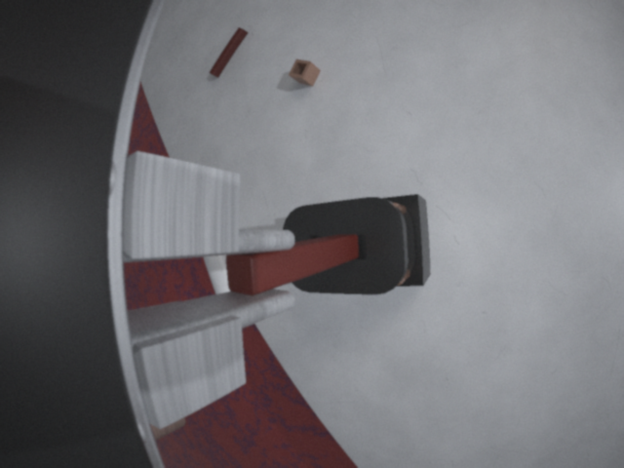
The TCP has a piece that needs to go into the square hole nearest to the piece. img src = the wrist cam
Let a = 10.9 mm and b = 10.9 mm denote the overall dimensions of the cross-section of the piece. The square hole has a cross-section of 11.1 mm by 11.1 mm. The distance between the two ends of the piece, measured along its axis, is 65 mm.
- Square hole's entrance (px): [354, 247]
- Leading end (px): [347, 246]
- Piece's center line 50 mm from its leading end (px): [275, 265]
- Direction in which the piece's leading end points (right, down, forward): [0.55, -0.08, 0.83]
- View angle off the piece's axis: 27°
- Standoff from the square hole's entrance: 3.3 mm
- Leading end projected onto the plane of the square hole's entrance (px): [350, 245]
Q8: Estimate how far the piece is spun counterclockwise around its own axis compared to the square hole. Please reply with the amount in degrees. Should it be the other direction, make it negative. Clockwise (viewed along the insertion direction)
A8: -4
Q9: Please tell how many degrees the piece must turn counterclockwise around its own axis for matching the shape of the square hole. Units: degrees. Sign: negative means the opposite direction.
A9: 4
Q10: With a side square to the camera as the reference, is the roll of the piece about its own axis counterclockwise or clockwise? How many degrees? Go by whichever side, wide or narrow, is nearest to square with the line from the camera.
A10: Clockwise, 15°
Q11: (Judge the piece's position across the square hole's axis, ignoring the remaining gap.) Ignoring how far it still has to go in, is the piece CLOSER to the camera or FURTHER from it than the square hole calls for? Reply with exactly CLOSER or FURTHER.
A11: FURTHER
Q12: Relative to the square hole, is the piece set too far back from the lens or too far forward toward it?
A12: Too far back from the lens, 1.8 mm.
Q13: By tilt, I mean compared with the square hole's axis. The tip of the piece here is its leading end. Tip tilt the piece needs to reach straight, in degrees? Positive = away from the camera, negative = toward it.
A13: +4°
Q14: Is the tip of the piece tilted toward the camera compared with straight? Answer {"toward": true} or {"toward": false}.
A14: {"toward": true}
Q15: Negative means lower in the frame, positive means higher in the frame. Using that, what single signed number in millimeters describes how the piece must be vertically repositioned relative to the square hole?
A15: -1.1 mm
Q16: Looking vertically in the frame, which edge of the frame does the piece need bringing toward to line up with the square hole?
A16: The bottom edge
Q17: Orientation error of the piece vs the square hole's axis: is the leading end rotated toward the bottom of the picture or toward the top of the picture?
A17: Up
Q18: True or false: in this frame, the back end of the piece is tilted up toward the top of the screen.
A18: False
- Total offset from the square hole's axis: 2.2 mm
